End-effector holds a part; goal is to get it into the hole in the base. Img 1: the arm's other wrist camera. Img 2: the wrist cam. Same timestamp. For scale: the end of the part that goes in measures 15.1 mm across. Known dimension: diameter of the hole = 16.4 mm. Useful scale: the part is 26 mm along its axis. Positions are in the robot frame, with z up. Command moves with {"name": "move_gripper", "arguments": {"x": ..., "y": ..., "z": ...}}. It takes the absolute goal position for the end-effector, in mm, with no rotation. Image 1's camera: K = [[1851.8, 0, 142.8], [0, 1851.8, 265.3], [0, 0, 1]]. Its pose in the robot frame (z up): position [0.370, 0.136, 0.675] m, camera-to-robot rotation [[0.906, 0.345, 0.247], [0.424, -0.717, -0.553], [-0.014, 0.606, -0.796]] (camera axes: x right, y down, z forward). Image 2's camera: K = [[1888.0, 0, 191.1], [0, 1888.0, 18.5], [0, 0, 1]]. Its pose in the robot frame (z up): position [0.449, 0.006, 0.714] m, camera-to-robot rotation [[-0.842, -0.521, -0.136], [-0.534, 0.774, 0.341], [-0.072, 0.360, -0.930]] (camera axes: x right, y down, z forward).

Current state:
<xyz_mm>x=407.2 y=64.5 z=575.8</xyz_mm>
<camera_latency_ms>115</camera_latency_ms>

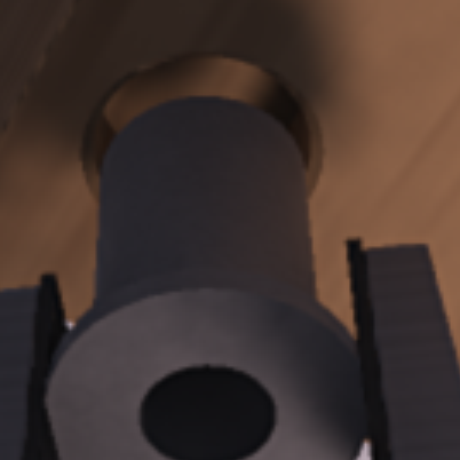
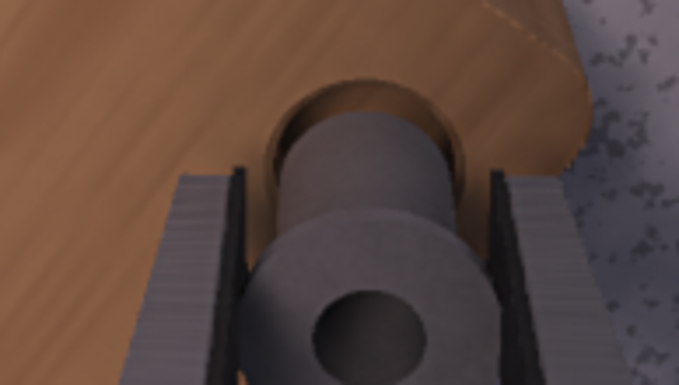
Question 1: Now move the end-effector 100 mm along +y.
{"name": "move_gripper", "arguments": {"x": 407.2, "y": 164.5, "z": 575.8}}
